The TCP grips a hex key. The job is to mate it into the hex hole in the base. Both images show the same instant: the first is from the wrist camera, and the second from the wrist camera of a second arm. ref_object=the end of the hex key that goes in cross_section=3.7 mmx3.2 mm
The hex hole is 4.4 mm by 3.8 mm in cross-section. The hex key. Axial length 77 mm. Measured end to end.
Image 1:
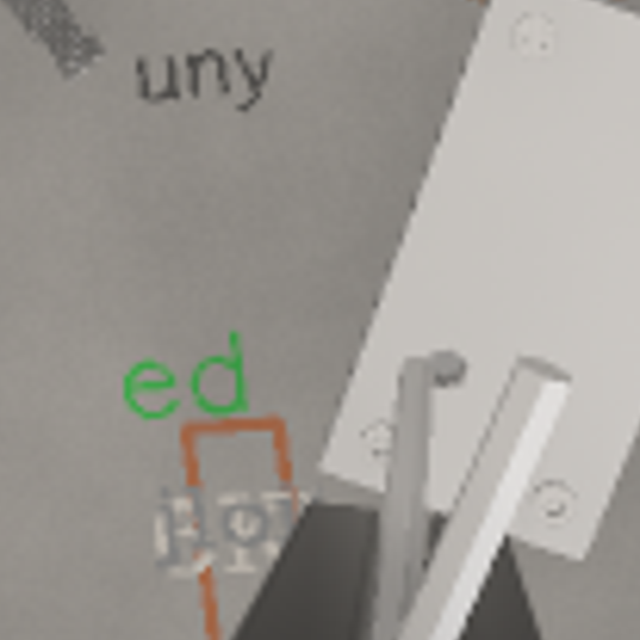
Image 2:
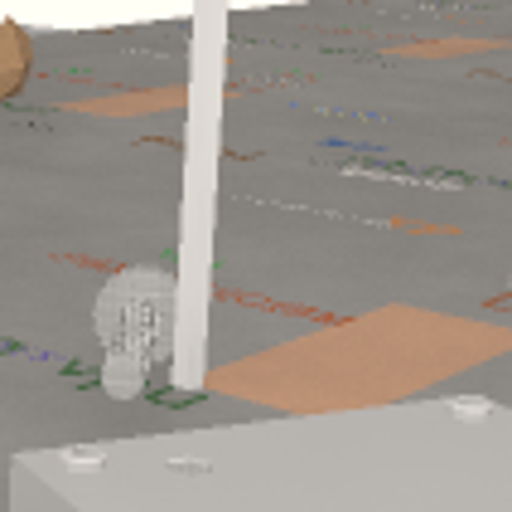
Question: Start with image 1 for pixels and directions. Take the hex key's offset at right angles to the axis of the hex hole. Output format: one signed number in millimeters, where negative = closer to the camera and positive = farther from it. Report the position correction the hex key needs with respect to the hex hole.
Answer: 2

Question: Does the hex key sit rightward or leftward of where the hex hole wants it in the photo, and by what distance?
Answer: Leftward, 3 mm

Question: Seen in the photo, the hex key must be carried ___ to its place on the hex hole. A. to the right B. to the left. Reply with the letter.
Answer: A
